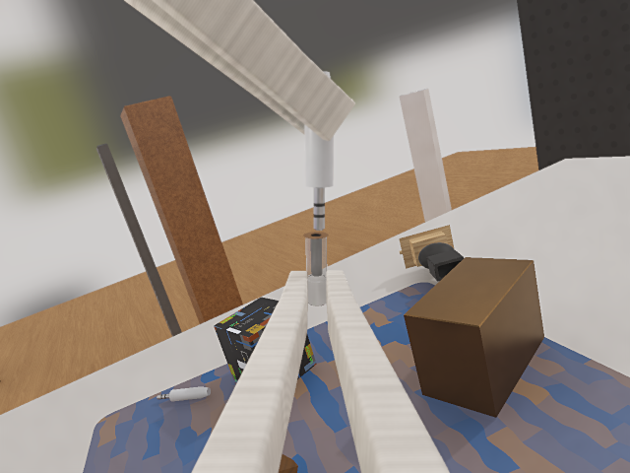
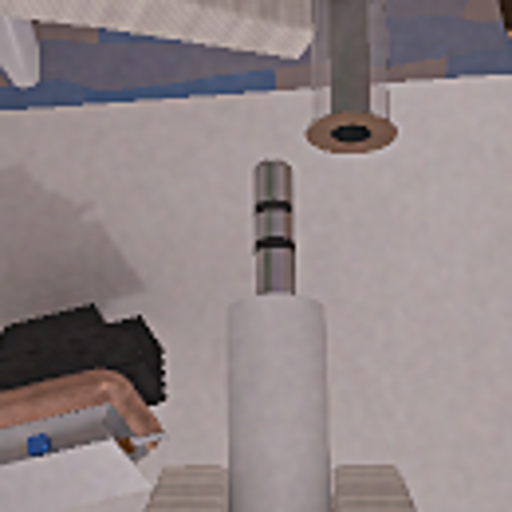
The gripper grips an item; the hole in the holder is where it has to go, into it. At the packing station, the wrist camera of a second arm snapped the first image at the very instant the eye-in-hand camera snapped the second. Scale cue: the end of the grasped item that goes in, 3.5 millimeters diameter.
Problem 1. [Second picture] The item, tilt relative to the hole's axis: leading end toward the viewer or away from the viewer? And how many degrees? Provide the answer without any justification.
Toward, 1.5°

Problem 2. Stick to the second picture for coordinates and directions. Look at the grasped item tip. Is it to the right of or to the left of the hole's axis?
Left

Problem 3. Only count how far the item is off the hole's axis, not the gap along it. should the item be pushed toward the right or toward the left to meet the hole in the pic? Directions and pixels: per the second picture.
toward the right

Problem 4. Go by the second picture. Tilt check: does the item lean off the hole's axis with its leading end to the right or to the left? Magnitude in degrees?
Left, 0.8°

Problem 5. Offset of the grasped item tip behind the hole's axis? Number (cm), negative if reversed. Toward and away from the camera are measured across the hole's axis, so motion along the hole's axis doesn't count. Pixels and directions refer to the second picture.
-0.17
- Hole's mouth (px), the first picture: (316, 235)
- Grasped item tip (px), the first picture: (319, 229)
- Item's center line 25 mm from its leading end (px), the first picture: (319, 149)
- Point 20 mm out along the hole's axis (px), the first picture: (314, 175)
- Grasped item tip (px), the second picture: (272, 164)
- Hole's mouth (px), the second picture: (351, 133)
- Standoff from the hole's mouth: 0.39 cm
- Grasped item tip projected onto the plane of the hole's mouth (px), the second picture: (272, 126)
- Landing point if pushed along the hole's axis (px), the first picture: (319, 241)

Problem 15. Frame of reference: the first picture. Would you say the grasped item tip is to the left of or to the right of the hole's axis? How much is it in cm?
Right, 0.10 cm
